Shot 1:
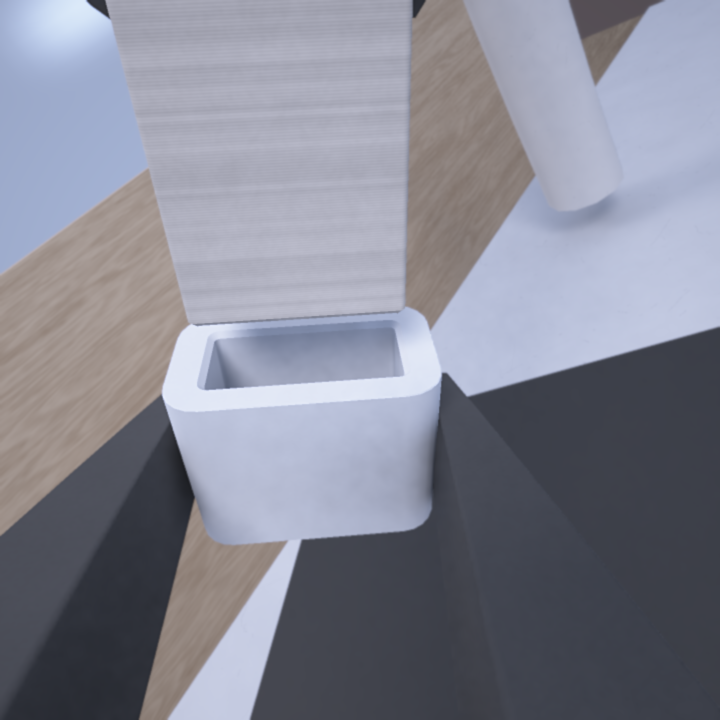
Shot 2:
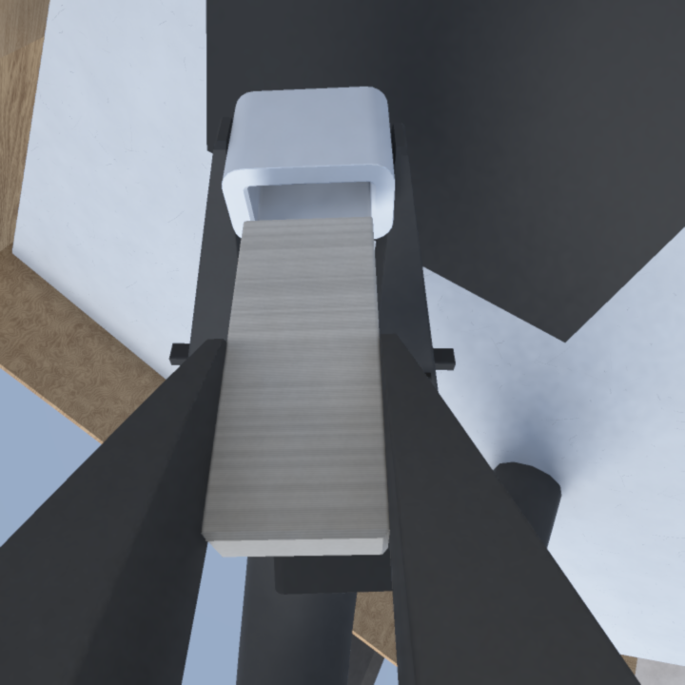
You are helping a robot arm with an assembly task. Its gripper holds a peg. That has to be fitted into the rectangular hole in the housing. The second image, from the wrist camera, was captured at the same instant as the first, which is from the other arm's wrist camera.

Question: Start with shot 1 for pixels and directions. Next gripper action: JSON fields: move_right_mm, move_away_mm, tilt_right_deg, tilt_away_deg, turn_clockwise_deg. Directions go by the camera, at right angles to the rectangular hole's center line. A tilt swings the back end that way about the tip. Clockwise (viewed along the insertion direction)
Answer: {"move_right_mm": 0.0, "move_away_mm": 0.0, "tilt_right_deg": 0, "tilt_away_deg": 0, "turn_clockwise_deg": 0}
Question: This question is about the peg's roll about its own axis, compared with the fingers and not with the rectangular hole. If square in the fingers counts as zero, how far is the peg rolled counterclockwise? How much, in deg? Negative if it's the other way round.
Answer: 0.0
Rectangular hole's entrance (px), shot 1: (304, 352)
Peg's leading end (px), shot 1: (298, 298)
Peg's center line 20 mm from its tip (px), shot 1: (285, 175)
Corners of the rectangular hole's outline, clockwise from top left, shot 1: (213, 334), (394, 322), (405, 372), (202, 386)
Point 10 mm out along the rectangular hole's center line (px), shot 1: (299, 303)
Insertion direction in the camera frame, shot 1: [0.03, 0.79, 0.61]
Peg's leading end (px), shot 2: (310, 236)
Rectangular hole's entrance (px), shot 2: (311, 207)
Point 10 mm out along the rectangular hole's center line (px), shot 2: (310, 233)
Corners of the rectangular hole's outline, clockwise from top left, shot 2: (246, 188), (371, 183), (371, 225), (256, 229)
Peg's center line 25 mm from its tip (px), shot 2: (307, 312)
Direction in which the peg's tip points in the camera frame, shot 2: [-0.01, -0.83, 0.56]
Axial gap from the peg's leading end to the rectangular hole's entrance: 10.8 mm
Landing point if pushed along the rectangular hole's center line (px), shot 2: (311, 207)
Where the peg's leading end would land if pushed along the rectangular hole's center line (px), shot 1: (304, 352)
